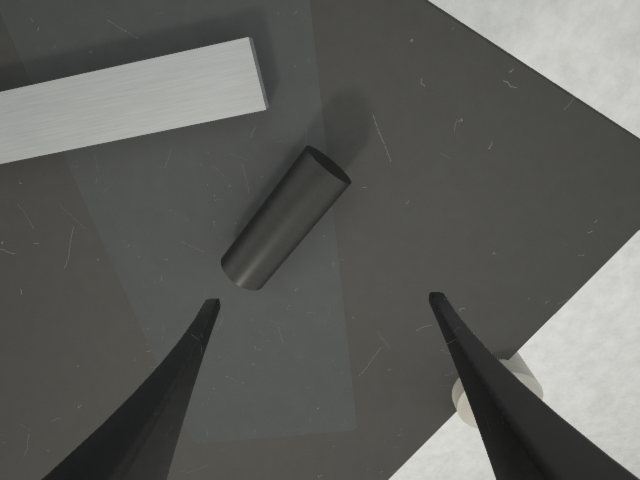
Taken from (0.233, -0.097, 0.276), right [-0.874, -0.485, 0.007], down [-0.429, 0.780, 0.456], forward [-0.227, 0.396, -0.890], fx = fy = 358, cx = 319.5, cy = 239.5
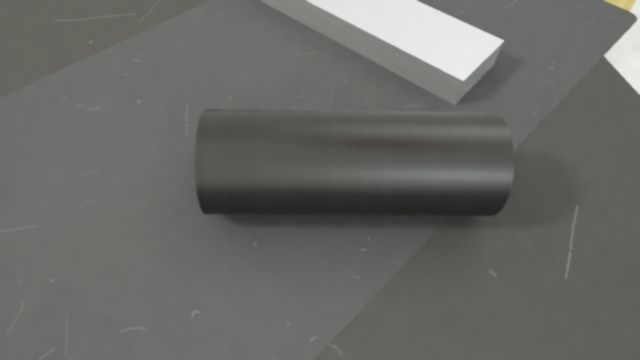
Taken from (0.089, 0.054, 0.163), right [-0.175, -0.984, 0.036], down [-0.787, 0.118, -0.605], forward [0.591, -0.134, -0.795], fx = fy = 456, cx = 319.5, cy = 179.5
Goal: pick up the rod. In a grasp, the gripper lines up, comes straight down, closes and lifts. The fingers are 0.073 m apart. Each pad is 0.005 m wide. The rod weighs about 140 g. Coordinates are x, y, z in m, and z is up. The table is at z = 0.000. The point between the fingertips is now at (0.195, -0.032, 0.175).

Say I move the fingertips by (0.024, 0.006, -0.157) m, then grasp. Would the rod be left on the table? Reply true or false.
true

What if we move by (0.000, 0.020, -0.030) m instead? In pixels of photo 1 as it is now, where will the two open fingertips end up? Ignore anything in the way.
(219, 293) and (383, 288)

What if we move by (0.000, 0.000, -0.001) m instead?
(220, 300) and (428, 294)
